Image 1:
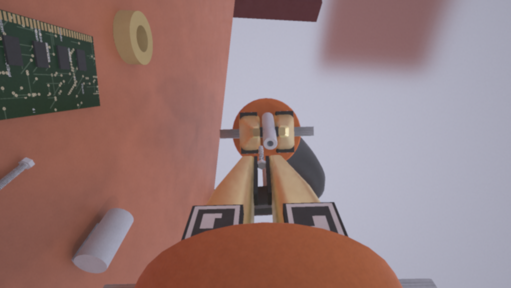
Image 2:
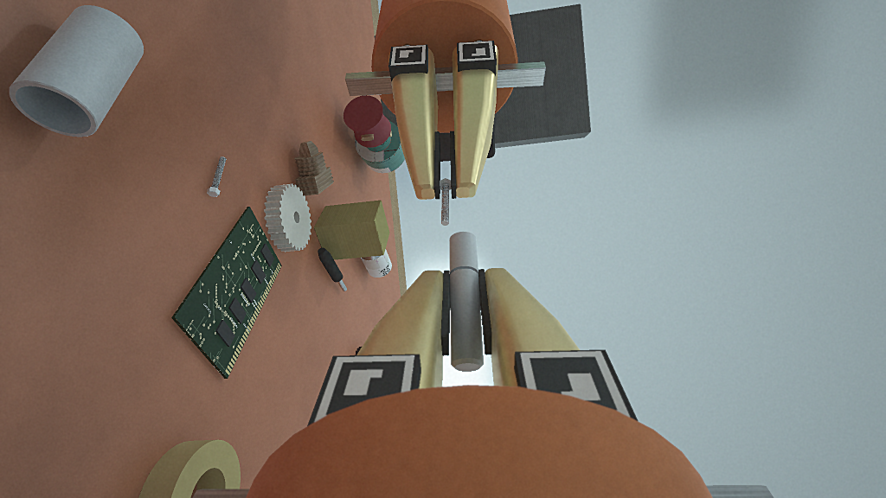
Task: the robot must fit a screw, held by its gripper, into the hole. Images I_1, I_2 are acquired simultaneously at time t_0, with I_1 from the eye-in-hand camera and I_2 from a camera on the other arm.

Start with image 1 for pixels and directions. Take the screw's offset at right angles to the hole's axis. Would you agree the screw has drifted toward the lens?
Yes
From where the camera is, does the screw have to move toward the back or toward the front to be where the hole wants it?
back
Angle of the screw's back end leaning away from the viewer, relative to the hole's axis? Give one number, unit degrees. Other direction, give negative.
-2
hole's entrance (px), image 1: [270, 143]
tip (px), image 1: [260, 147]
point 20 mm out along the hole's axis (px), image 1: [271, 159]
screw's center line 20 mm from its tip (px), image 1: [261, 163]
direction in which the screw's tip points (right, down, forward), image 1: [0.00, -0.45, 0.89]
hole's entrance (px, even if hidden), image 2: [462, 239]
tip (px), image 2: [445, 223]
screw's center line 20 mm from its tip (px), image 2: [445, 185]
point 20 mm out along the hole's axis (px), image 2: [461, 197]
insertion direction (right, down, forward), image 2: [0.00, 0.82, -0.57]
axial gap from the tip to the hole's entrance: 9.6 mm
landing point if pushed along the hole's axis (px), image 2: [445, 244]
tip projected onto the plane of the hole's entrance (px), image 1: [260, 140]
